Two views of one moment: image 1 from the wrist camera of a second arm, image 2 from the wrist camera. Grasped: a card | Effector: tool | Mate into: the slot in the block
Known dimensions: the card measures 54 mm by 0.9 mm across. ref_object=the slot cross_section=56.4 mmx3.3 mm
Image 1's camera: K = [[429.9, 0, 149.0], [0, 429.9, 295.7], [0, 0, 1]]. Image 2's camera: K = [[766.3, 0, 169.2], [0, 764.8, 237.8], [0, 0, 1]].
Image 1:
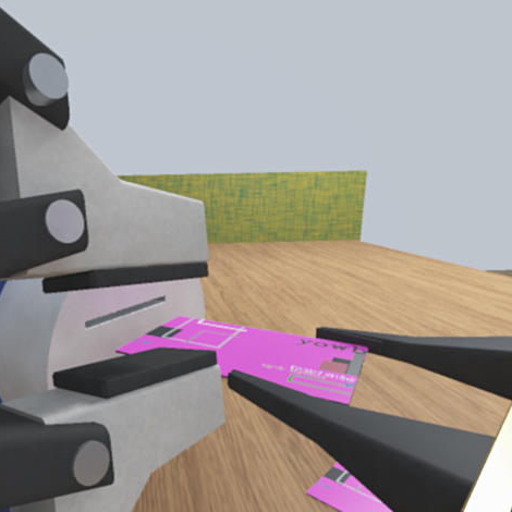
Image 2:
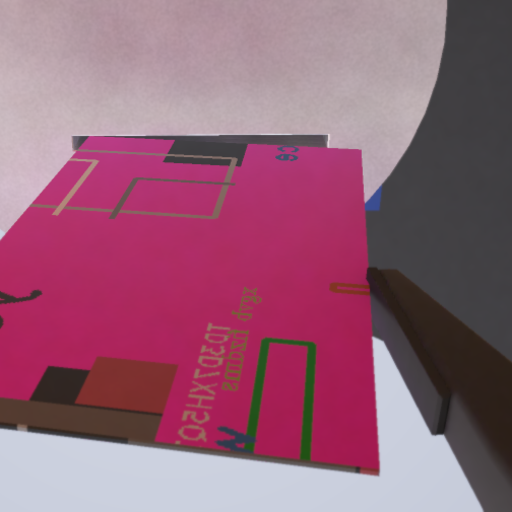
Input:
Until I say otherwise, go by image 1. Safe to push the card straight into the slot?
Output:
Not yet. Tilt the card's back end 3 degrees down in the image and 8 degrees towards the camera, pivoting on its tip. Move the card 7 mm up in the image and 2 mm away from the camera. Then push it straight in.
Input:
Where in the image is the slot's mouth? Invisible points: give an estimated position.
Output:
(129, 310)
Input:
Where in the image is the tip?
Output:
(150, 331)
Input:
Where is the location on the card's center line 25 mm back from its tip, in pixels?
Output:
(200, 341)
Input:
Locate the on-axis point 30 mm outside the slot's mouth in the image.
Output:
(180, 322)
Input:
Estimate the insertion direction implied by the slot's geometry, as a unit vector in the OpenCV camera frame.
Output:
[-0.77, -0.14, 0.62]
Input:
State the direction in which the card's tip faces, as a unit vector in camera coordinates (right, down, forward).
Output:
[-0.85, -0.12, 0.51]
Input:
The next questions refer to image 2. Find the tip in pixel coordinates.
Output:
(221, 144)
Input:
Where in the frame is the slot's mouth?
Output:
(199, 142)
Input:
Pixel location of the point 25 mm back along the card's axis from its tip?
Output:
(200, 195)
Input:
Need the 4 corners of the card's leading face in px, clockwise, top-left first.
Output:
(96, 135), (353, 148), (353, 153), (96, 140)
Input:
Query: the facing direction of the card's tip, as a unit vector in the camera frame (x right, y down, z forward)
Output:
[0.20, -0.45, 0.87]
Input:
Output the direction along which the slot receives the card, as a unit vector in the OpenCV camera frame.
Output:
[0.06, -0.46, 0.88]
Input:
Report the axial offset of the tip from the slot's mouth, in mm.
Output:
17
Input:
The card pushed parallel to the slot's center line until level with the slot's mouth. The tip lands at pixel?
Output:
(220, 116)
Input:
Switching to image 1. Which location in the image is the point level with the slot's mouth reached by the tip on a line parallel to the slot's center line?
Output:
(123, 324)
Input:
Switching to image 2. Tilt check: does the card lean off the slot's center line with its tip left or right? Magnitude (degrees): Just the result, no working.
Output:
8 degrees right
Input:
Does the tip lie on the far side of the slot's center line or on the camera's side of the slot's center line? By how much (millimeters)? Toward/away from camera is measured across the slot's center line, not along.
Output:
6 mm to the camera's side
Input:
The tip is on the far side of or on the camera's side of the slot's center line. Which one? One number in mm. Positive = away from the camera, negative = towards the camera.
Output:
-6
